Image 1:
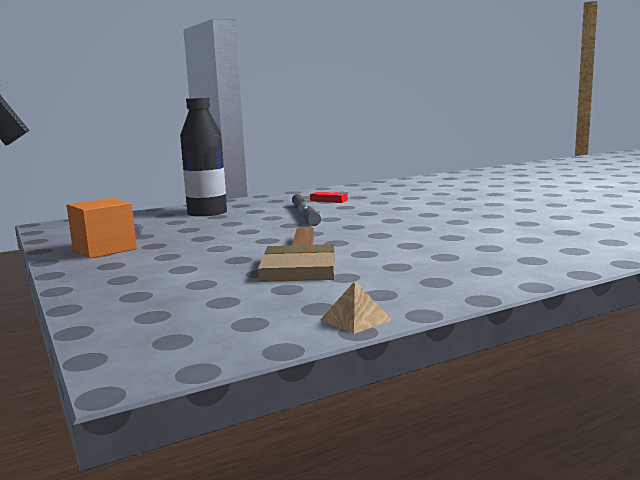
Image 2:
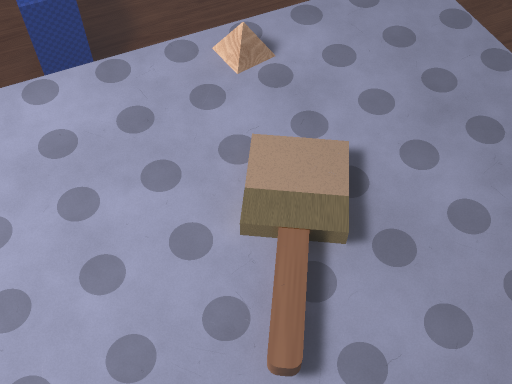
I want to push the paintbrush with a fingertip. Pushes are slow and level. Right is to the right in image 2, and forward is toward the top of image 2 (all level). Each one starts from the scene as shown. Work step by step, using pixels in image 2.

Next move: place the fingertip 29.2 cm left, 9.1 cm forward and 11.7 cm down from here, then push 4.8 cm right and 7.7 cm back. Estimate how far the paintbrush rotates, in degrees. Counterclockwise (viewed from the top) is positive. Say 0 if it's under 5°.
Center of mass: (294, 218)
Path: (219, 120) to (294, 214)
Looking along the push, its line passes 0.1 cm left of the center of mass.
The fingertip meets that side 53° from head-on, so it slides along it, and the force ends up left of the center of mass.
That turns it clockwise.
Answer: -13

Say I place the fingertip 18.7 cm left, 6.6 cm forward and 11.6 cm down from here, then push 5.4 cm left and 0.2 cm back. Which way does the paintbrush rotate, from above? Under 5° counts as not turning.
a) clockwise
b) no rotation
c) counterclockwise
Center of mass: (294, 218)
Path: (380, 147) to (298, 149)
Looking along the push, its line passes 5.2 cm right of the center of mass.
Pushing on the right turns it counterclockwise.
Answer: c

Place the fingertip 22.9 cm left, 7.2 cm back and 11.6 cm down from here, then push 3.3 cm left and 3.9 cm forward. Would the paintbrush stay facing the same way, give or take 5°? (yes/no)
Center of mass: (294, 218)
Path: (331, 353) to (266, 285)
Looking along the push, its line passes 4.3 cm left of the center of mass.
Pushing on the left turns it clockwise.
Answer: no

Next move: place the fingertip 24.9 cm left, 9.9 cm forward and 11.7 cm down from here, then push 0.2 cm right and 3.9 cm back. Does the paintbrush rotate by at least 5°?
Center of mass: (294, 218)
Path: (282, 111) to (287, 154)
The line of the push goes through the center of mass.
That leaves almost no lever to turn it.
Answer: No
